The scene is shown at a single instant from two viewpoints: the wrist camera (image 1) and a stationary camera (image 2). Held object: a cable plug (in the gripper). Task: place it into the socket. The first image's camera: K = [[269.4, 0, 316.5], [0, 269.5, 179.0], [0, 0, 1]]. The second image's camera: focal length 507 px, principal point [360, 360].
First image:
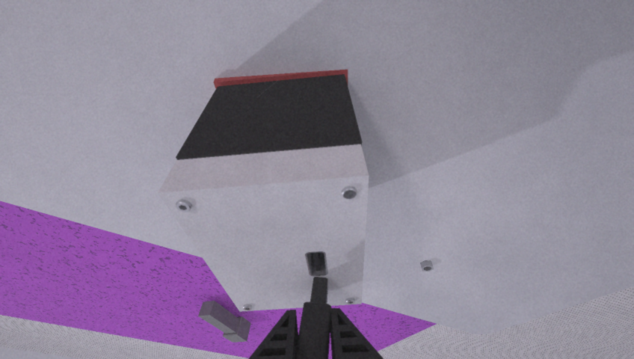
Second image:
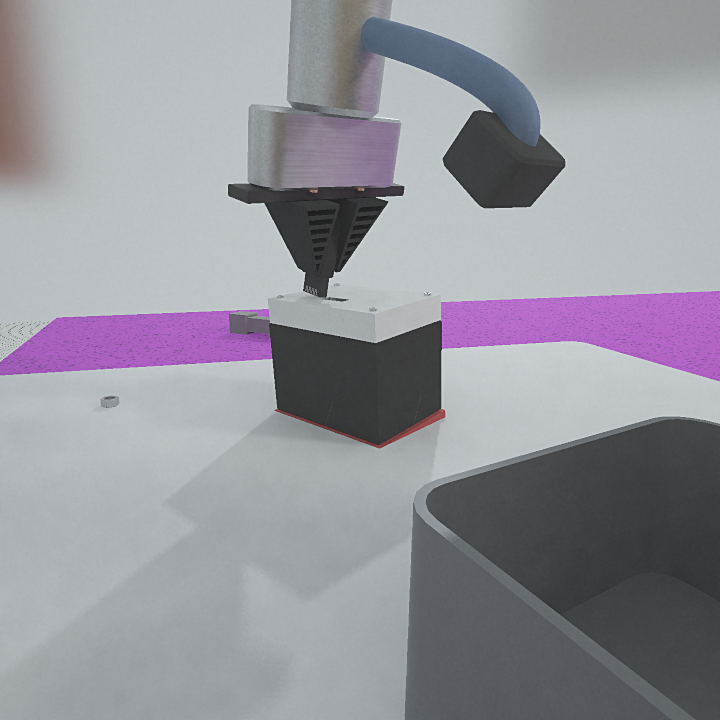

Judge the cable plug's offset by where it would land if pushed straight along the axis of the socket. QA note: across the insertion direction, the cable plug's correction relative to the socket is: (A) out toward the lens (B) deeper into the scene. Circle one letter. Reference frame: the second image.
A
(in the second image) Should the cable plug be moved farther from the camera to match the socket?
No
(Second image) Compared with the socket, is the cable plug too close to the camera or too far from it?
Too far
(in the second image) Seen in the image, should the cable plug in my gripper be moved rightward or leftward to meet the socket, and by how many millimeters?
Rightward, 12 mm
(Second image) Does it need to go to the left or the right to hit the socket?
right
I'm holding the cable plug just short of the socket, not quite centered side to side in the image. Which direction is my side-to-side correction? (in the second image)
Rightward.
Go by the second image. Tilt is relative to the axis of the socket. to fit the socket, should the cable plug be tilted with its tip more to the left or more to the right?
right
